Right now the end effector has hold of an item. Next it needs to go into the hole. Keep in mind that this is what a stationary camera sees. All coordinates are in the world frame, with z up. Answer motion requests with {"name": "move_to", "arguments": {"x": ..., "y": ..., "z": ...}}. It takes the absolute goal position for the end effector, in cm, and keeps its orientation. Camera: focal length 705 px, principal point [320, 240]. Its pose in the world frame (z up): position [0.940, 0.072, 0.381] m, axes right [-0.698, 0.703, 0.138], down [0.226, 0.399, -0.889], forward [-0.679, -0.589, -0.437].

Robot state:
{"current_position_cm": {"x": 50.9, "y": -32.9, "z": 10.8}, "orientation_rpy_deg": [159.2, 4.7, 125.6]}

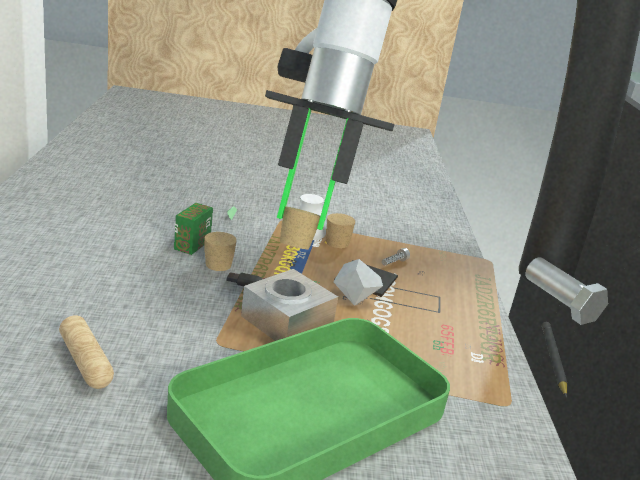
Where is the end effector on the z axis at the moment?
10.8
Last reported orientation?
[159.2, 4.7, 125.6]
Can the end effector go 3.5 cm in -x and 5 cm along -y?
{"name": "move_to", "arguments": {"x": 47.4, "y": -37.9, "z": 10.8}}
